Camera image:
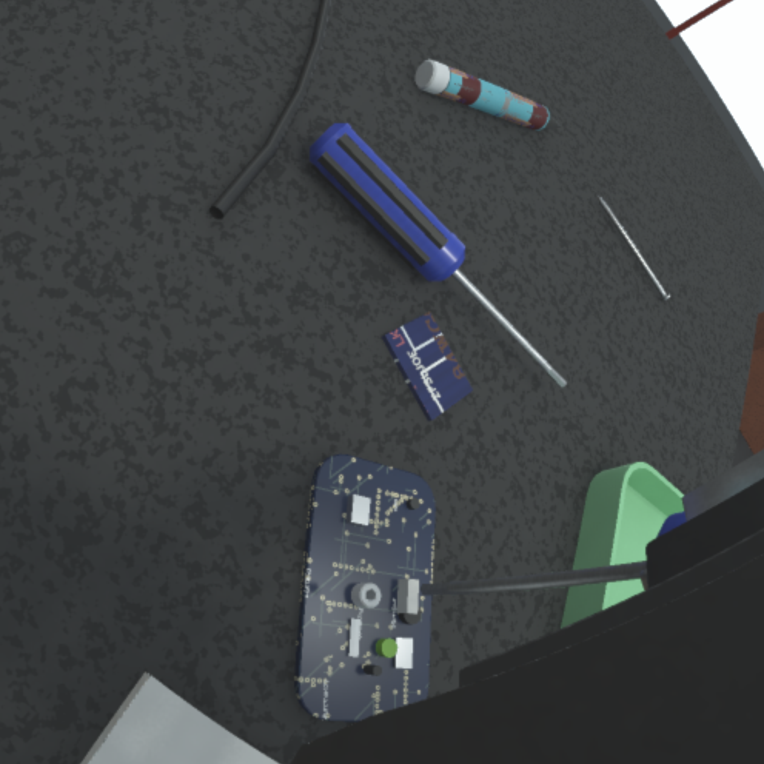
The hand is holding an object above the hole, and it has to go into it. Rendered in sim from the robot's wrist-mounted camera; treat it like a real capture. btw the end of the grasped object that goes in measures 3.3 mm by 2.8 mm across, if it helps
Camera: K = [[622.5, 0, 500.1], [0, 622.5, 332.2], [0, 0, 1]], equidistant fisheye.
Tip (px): (424, 589)
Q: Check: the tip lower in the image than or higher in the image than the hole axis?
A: Higher
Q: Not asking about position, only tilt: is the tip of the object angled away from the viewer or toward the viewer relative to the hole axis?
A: Toward
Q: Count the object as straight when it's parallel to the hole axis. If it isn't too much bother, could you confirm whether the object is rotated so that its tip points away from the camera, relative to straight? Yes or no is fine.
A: No
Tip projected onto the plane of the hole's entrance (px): (371, 591)
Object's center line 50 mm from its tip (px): (593, 576)
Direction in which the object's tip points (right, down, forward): [-0.73, 0.32, 0.61]
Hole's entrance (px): (371, 595)
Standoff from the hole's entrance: 23.5 mm
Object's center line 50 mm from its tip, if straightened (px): (588, 575)
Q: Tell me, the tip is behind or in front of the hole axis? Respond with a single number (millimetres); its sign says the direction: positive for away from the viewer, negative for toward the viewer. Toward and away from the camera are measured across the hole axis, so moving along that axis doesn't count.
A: +0.2
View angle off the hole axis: 33°
